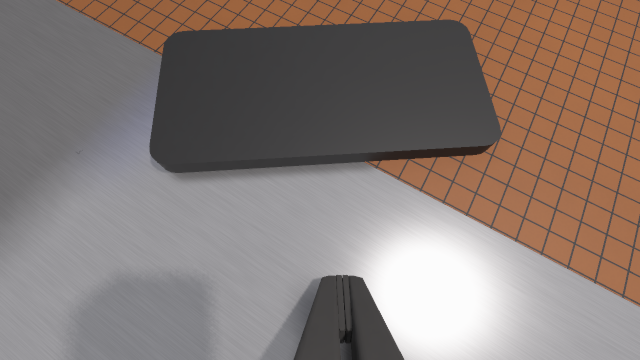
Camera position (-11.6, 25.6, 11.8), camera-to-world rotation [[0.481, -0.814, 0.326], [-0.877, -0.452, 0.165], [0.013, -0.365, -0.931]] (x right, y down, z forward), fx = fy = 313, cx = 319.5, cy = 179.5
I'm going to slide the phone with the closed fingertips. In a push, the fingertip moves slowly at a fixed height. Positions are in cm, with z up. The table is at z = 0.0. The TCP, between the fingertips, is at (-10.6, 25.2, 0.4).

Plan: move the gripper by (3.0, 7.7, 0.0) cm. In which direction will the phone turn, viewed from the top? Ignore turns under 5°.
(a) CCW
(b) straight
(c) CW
c

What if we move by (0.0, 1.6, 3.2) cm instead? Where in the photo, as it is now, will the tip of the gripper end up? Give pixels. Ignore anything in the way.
(296, 242)

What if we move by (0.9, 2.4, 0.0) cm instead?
(295, 226)

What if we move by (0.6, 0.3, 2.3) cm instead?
(349, 251)
